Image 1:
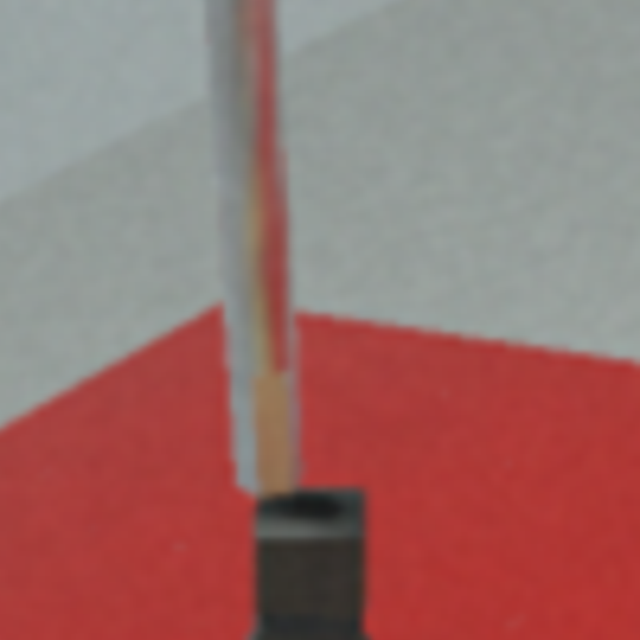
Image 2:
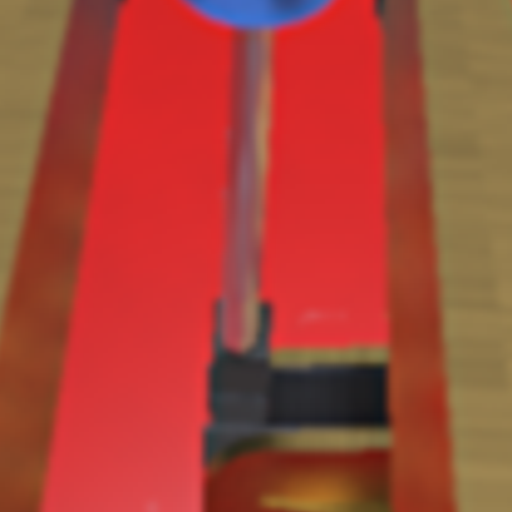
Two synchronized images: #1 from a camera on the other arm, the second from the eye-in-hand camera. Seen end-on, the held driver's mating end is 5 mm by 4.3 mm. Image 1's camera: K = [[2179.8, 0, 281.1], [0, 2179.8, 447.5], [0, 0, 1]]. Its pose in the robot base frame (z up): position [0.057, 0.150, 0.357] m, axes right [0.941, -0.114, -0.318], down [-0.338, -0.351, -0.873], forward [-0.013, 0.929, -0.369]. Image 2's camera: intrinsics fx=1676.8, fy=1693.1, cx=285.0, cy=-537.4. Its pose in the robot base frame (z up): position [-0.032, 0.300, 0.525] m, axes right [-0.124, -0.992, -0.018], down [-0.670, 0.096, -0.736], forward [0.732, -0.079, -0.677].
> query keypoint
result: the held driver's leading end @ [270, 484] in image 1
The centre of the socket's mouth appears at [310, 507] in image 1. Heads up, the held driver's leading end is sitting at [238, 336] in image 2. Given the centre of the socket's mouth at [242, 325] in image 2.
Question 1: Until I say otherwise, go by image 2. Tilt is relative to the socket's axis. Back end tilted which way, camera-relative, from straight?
Toward the camera.

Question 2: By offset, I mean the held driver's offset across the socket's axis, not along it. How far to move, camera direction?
3.0 mm away from the camera.

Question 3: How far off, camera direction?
3.0 mm too close to the camera.

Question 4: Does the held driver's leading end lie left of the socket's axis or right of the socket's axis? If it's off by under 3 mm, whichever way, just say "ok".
ok

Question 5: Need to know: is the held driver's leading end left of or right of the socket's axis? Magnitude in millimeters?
left, 0.5 mm

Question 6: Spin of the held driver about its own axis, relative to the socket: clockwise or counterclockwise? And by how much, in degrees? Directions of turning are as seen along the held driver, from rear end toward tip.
Can't tell exactly from this view: probably between 2 degrees counterclockwise and 32 degrees counterclockwise. A closer look or another angle would help.
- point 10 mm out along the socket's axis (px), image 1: [311, 386]
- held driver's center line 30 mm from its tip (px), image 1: [246, 94]
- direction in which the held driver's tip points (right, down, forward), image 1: [0.05, 0.89, 0.45]
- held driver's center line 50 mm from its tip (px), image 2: [252, 52]
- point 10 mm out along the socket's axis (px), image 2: [245, 270]
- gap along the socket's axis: 1.7 mm
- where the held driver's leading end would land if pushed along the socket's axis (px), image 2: [238, 346]
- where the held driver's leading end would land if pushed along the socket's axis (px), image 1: [270, 504]

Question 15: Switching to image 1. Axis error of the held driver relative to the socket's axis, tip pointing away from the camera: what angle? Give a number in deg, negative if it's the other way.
0
